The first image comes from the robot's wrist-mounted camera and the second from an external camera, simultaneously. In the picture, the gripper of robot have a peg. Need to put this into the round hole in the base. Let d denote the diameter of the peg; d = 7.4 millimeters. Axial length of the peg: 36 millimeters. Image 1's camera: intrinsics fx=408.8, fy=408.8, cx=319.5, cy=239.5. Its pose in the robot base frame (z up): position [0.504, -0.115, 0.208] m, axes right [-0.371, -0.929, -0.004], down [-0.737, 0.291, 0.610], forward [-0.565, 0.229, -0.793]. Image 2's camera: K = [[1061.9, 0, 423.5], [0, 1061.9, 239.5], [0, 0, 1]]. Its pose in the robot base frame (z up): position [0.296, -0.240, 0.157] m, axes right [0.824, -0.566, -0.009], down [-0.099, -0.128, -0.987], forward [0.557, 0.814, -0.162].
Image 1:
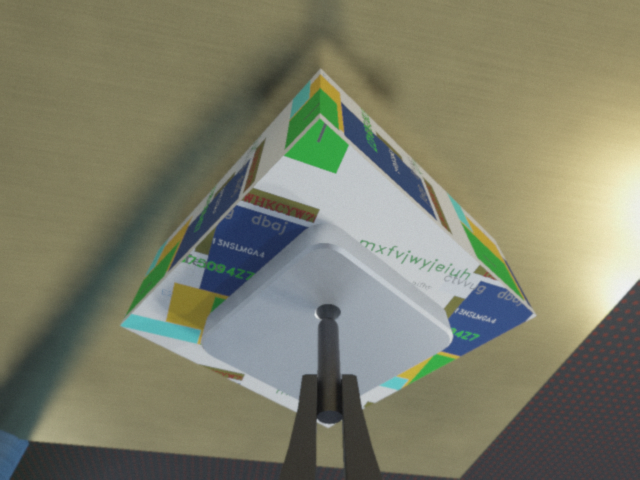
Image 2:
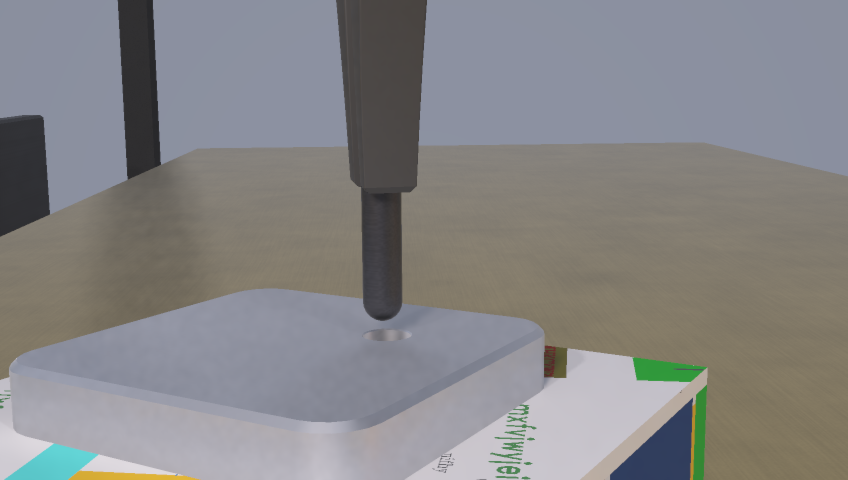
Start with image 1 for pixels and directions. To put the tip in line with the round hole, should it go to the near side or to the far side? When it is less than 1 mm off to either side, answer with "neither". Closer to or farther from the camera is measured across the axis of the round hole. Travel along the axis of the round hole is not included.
neither
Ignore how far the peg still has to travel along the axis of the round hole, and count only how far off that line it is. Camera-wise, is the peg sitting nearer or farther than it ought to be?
farther
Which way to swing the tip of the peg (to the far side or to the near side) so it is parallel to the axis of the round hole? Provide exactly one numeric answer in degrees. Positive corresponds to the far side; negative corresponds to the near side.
-0.1
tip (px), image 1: (328, 320)
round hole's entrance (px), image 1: (327, 312)
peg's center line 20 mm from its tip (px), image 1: (328, 368)
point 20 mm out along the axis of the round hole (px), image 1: (328, 359)
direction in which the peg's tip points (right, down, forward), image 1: [0.00, -0.61, 0.79]
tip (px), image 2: (382, 320)
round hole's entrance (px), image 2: (386, 334)
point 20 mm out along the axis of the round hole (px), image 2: (385, 229)
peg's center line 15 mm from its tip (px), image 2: (381, 241)
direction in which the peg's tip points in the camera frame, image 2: [0.01, 0.99, 0.16]
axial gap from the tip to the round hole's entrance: 3 mm
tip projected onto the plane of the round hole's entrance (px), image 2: (383, 334)
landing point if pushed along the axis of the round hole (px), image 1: (327, 314)
